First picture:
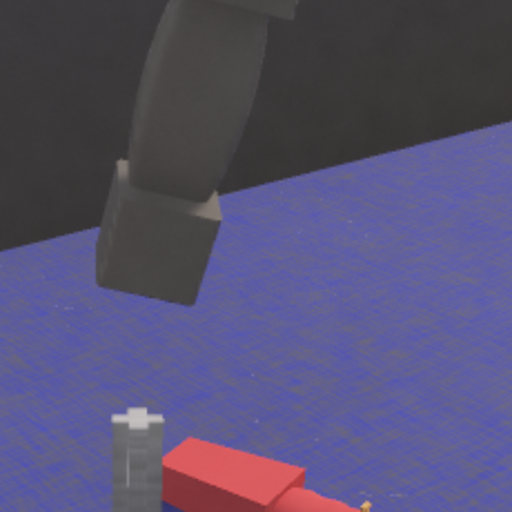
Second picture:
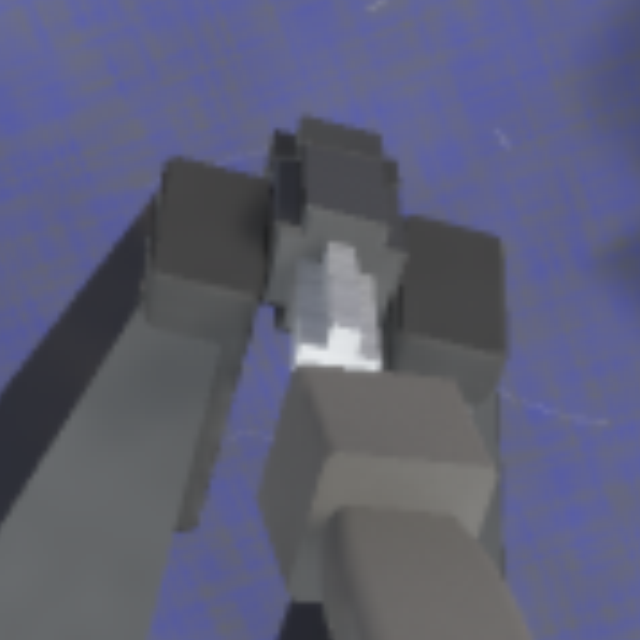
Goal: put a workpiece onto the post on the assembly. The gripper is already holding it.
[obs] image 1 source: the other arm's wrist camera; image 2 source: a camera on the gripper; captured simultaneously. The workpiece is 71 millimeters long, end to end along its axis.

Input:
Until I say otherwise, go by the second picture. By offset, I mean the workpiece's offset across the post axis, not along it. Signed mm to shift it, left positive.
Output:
0.9 mm

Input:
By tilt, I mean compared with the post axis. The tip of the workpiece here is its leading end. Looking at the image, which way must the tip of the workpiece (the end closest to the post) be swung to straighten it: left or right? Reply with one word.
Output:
right

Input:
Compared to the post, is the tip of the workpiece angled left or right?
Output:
Left.

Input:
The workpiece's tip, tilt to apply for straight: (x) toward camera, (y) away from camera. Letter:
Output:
y

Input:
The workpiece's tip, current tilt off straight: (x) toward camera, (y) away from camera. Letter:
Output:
x

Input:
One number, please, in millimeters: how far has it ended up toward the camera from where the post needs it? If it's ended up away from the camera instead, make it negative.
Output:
+1.1 mm

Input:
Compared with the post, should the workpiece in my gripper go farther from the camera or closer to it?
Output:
It should go farther from the camera.
